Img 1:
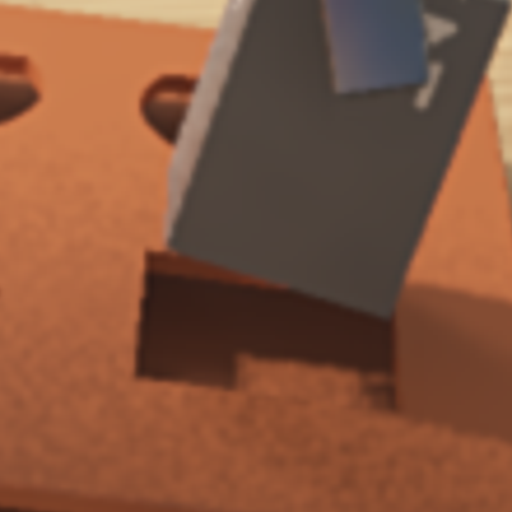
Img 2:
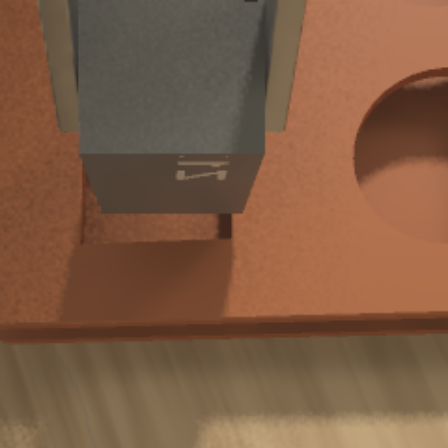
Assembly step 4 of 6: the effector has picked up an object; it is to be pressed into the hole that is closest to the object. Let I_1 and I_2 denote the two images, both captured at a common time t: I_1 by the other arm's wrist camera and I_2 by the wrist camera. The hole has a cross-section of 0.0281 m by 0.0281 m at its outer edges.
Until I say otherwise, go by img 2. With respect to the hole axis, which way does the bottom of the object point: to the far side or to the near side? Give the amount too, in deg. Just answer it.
far side, 12.6°

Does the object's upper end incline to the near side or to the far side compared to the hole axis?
near side

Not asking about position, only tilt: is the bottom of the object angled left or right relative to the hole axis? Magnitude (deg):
left, 3.7°

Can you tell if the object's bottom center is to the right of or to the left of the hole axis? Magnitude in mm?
right, 4.0 mm
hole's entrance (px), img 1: [268, 327]
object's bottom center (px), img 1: [275, 240]
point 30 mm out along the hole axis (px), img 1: [308, 77]
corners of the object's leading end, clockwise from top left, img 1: [168, 167], [376, 232], [390, 319], [164, 248]
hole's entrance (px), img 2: [156, 168]
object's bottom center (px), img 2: [172, 141]
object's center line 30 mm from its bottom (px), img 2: [172, 75]
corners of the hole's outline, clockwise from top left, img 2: [83, 101], [232, 92], [232, 238], [80, 244]
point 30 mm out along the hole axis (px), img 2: [129, 75]
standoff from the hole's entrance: 8.6 mm
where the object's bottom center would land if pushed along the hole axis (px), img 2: [177, 165]
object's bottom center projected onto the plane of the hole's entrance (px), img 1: [264, 308]

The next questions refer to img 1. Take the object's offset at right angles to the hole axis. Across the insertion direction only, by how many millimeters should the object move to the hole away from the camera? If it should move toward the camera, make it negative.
-3.9 mm

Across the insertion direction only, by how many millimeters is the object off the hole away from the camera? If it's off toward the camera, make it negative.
+3.9 mm
